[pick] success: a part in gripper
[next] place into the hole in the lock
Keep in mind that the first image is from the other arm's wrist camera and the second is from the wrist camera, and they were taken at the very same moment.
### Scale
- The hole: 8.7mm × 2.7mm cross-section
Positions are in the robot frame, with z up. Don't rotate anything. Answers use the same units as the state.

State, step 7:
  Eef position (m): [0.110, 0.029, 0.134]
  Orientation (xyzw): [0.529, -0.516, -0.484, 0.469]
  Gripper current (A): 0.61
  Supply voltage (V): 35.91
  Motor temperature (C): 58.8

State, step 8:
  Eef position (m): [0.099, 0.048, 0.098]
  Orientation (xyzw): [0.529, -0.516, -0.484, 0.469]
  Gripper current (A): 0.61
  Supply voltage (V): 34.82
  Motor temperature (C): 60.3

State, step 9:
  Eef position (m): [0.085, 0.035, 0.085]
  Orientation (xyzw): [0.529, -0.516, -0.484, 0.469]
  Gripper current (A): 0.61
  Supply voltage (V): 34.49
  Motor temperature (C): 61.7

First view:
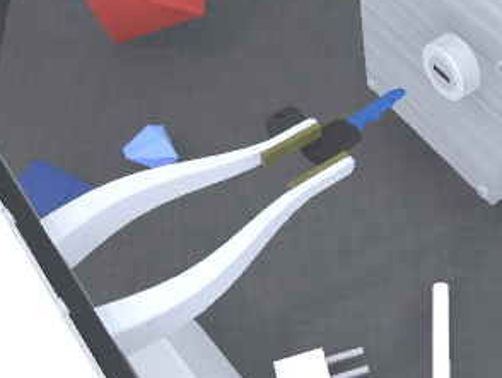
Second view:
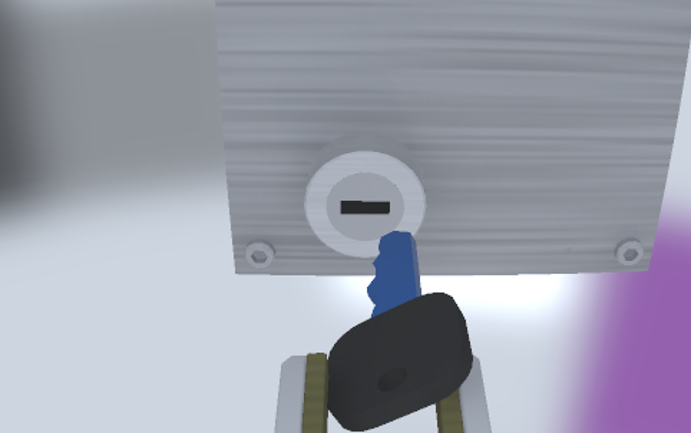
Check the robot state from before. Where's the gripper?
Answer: [0.085, 0.035, 0.085]
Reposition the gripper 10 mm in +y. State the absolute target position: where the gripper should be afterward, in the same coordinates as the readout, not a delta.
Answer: [0.085, 0.045, 0.085]
